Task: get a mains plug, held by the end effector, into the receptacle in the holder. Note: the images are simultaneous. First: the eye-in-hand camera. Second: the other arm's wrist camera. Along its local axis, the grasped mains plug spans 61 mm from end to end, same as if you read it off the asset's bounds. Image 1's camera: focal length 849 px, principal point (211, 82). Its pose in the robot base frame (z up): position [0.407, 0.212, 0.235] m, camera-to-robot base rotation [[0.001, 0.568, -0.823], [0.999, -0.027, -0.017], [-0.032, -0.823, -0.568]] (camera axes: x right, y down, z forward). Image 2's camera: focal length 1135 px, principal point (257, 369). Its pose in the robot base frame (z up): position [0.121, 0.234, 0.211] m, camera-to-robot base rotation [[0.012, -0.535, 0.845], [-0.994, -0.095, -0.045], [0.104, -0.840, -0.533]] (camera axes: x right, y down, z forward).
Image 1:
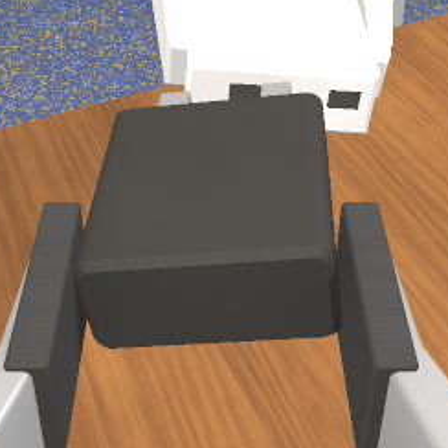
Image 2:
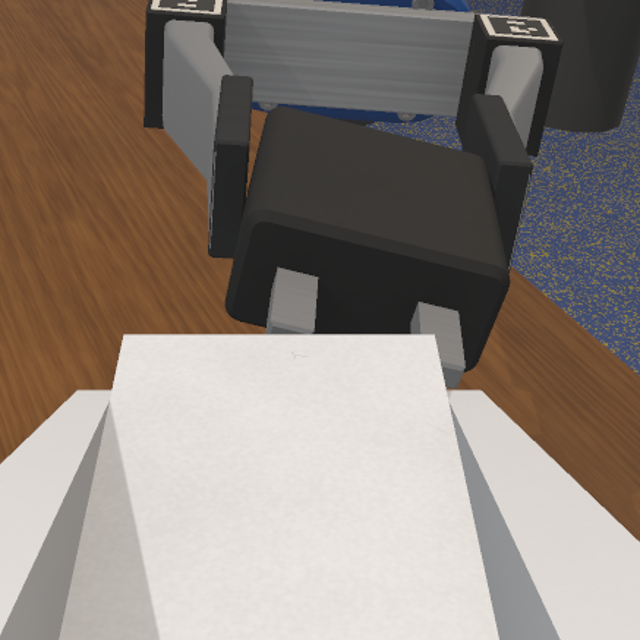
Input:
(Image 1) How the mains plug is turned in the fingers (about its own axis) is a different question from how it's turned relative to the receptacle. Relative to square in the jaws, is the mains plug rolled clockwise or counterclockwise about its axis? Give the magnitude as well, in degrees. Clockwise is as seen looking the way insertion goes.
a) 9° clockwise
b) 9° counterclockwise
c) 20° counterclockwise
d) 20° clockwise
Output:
b

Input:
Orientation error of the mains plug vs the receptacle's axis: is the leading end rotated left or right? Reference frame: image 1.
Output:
Right

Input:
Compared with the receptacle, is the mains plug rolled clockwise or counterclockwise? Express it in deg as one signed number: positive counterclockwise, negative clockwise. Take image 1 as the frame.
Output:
14

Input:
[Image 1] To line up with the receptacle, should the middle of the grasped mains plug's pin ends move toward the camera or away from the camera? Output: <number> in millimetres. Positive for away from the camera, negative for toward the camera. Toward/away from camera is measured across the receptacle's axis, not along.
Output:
3.6

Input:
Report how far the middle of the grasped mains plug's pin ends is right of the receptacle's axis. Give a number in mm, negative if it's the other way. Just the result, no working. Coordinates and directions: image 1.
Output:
-14.7

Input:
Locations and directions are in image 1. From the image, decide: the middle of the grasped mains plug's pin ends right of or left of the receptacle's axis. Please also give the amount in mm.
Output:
Left, 14.7 mm
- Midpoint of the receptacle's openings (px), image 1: (294, 96)
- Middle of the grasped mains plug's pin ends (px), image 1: (226, 93)
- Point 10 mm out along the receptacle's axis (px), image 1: (298, 123)
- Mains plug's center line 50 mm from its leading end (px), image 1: (212, 257)
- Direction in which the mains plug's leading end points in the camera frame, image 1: [0.07, -0.54, 0.84]
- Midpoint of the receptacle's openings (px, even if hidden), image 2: (256, 369)
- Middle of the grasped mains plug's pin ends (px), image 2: (364, 357)
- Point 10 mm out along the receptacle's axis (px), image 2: (258, 331)
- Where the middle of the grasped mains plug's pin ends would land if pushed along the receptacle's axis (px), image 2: (365, 365)
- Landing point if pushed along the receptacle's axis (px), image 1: (226, 88)
